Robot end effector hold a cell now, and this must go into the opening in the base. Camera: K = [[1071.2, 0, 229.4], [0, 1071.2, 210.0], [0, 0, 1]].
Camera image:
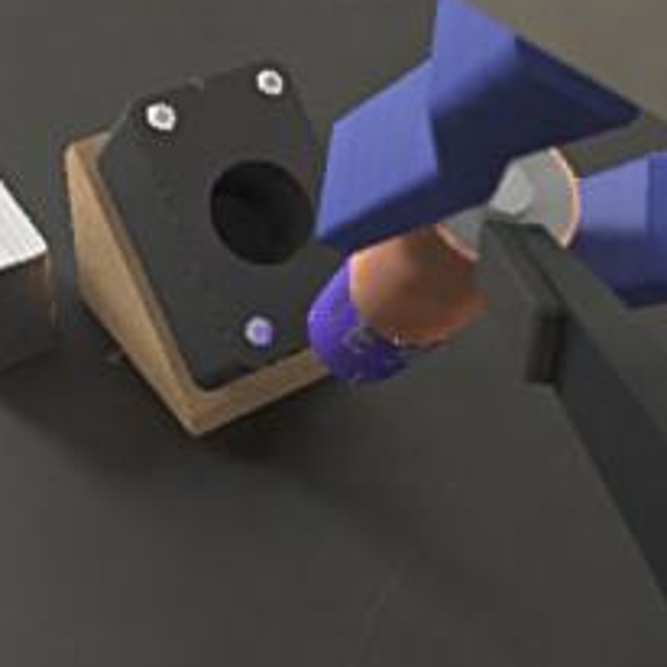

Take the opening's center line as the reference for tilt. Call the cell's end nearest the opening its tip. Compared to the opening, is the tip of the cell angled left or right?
Right.
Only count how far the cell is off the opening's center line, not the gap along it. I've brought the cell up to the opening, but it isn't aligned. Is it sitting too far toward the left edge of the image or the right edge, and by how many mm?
The right edge, 14 mm
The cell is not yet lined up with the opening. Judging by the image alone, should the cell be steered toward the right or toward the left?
Toward the left
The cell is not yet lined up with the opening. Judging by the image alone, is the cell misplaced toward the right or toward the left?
Toward the right
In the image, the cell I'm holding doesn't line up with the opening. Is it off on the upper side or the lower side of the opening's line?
lower
